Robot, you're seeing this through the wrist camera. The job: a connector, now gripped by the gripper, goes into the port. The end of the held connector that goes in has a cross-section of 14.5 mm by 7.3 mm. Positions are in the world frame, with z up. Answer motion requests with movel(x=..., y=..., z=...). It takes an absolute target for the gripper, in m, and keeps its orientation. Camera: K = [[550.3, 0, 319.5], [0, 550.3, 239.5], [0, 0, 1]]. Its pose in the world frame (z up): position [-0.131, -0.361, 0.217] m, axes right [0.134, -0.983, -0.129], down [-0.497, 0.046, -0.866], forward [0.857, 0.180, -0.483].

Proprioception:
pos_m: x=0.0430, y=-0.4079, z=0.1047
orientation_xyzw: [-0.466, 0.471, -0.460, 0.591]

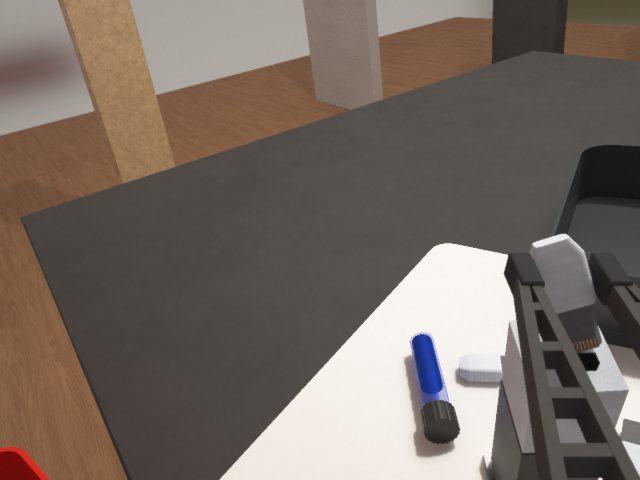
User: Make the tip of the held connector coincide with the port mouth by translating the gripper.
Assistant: movel(x=0.0391, y=-0.4061, z=0.1007)
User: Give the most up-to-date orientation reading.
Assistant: [-0.466, 0.471, -0.460, 0.591]
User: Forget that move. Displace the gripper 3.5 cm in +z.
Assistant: movel(x=0.0430, y=-0.4079, z=0.1397)
